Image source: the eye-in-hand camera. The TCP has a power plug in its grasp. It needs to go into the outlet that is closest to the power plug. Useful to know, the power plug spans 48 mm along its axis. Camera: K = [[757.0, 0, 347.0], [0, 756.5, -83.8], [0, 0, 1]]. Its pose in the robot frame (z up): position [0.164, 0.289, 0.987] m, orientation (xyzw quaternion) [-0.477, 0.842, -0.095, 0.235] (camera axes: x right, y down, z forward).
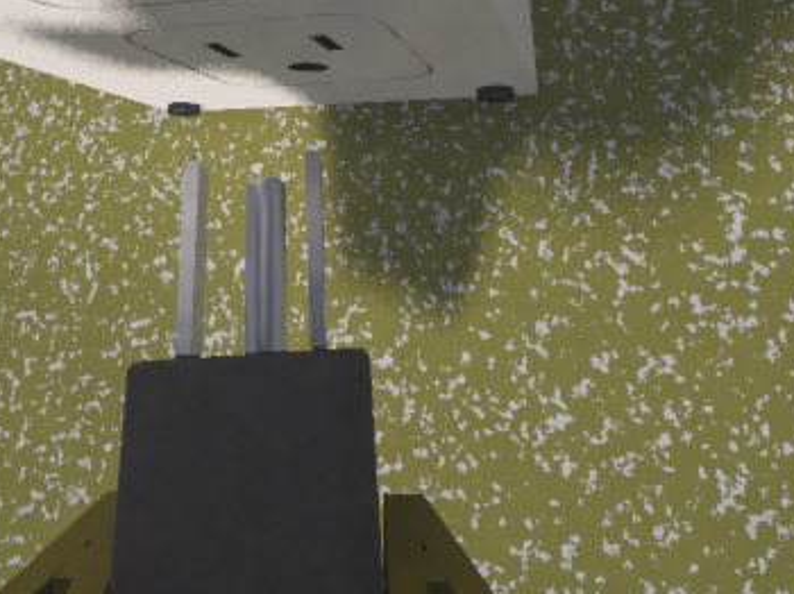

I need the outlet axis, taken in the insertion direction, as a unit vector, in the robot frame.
[0.89, -0.46, 0.00]
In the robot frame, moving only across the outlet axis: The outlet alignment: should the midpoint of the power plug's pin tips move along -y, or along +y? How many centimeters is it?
-y, 0.34 cm
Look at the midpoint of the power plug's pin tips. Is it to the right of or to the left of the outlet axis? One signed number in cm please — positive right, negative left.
-0.29
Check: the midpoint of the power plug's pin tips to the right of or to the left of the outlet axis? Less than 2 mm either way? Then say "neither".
left
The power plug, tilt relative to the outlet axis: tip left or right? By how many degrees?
left, 3°
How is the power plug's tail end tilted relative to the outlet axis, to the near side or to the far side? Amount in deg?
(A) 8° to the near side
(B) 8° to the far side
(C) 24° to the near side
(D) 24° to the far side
A
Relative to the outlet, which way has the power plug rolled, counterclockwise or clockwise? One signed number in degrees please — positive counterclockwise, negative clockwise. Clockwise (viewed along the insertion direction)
-17
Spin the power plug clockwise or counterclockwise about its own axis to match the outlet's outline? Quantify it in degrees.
counterclockwise, 17°
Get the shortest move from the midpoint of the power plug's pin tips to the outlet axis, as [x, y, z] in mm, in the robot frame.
[-1.8, -3.4, 1.5]
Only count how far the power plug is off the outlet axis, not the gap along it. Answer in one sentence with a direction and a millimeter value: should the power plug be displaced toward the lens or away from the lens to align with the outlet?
It should be displaced 2.8 mm toward the lens.
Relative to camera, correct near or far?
Near
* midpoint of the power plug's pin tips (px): (260, 170)
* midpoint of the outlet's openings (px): (290, 57)
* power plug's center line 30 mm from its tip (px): (259, 494)
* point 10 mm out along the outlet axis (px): (287, 144)
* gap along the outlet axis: 1.27 cm
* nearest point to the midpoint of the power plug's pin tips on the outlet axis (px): (286, 168)
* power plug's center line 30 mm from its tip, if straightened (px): (244, 486)
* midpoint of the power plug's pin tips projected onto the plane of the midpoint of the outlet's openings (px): (266, 61)
